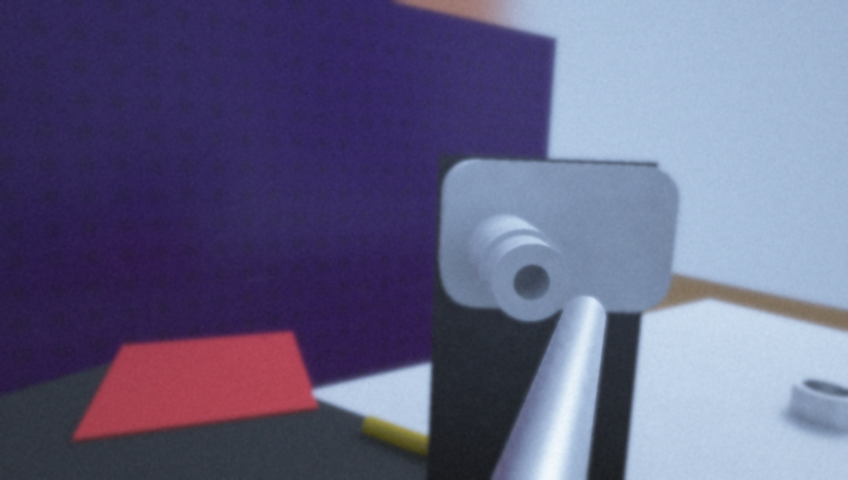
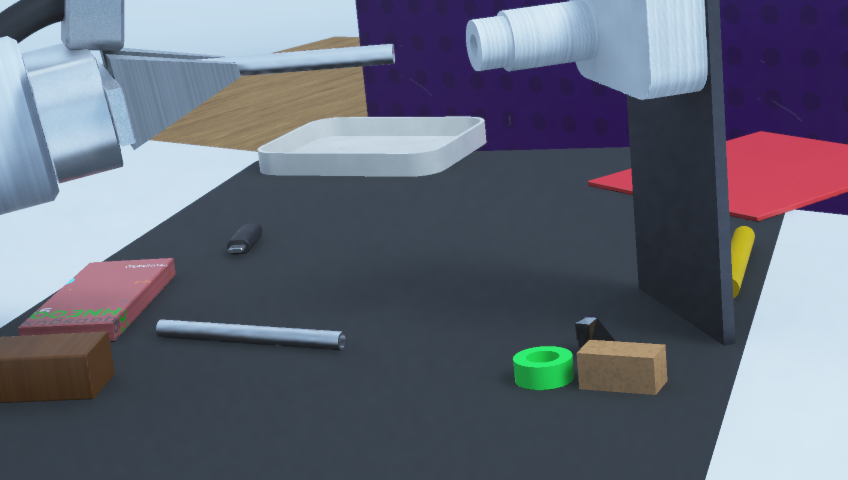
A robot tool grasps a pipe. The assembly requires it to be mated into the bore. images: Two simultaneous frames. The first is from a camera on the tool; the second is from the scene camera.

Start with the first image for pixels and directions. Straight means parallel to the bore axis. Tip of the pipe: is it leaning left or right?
Right.
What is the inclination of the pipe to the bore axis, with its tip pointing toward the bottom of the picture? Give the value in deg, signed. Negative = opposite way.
1
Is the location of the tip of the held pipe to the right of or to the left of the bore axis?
right
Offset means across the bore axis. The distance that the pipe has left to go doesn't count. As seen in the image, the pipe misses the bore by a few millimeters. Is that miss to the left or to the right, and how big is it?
To the right, 3 mm
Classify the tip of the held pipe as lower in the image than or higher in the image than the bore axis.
higher
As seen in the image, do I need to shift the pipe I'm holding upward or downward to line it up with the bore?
downward
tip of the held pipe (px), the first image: (584, 316)
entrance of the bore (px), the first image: (531, 282)
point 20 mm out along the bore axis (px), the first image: (549, 303)
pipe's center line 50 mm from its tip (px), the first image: (551, 436)
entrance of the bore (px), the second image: (473, 45)
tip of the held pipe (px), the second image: (393, 53)
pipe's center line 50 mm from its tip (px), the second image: (273, 63)
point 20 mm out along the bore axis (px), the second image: (427, 52)
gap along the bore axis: 35 mm
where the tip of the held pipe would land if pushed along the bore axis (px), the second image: (475, 42)
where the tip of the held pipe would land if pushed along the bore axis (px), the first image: (543, 276)
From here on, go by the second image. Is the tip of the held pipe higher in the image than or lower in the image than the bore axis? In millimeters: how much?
higher, 1 mm
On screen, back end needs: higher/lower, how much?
Lower, 3°
